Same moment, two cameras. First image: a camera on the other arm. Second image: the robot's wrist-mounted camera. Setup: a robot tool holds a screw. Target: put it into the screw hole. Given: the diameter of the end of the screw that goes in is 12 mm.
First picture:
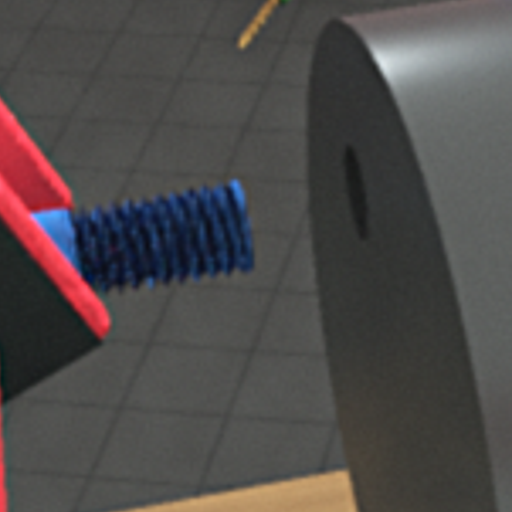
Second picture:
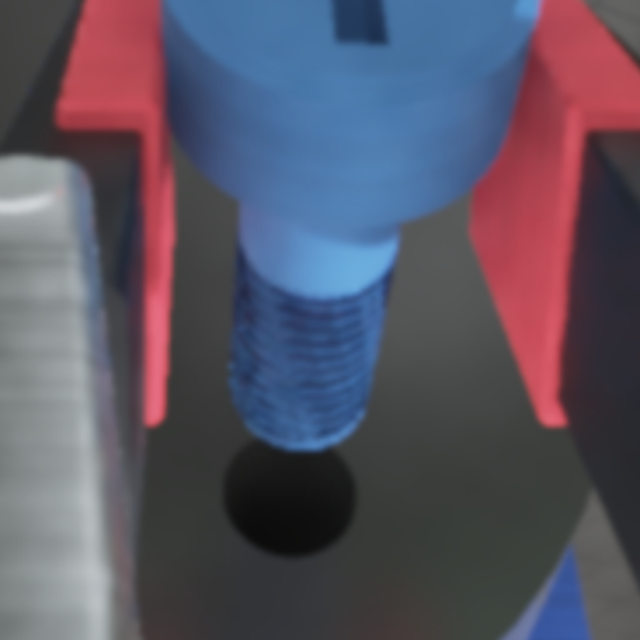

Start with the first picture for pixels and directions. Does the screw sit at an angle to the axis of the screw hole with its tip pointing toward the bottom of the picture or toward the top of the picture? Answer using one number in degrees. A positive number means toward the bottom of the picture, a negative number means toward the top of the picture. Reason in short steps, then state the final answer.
Tip at (244, 226)
20 mm back along its center line: (85, 253)
If it were straight, that would be at (85, 253)
The difference has a component of 0.0 px toward the bottom of the picture
At about 8.2 px/mm, that's 0.0 / 8.2 = 0.0 mm
Its tail end leans asin(0.0 / 20) = 0° that way
=> 0

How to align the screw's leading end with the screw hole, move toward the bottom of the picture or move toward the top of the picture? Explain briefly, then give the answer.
Tip at (244, 226), screw hole at (356, 193)
Gap along the axis ≈ 14.4 mm
Pushed straight in, it lands at (357, 206)
Its miss has a component of 13.3 px toward the bottom of the picture
Scale that way ≈ 8.04 px/mm
Offset = 13.3 / 8.04 = 1.7 mm
=> up

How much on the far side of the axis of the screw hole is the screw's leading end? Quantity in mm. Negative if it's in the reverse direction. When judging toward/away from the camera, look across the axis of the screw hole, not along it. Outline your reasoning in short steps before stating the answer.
The first picture: tip at (244, 226), screw hole at (356, 193)
The second picture: tip at (298, 388), screw hole at (289, 492)
Let g be the gap along the axis, d the offset away from the first picture's camera, and s the offset downward in the first picture
s ≈ 1.7 mm
In the first picture it looks 14.4 mm out along the axis: 0.98 g + 0.18 d = 14.4
In the second picture it looks -0.3 mm across the axis (right is positive): 0.75 d - 0.66 s = -0.3
Solving: g = 14.5 mm, d = 1.1 mm
=> 1.1

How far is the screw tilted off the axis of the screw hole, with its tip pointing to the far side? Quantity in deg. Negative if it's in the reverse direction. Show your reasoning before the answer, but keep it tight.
If it were straight, the screw would be seen about 83° from end-on
It's seen about 83° from end-on
Its tail end leans 83 - 83 = 0°
=> 0
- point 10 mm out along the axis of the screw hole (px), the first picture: (278, 206)
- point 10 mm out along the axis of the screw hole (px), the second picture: (296, 436)
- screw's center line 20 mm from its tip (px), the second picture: (316, 245)
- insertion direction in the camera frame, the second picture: [-0.02, 0.71, 0.70]
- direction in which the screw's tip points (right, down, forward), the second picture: [-0.02, 0.71, 0.70]
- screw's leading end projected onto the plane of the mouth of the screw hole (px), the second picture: (288, 472)

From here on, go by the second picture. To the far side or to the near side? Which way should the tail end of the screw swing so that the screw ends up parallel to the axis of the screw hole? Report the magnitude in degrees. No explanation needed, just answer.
0°
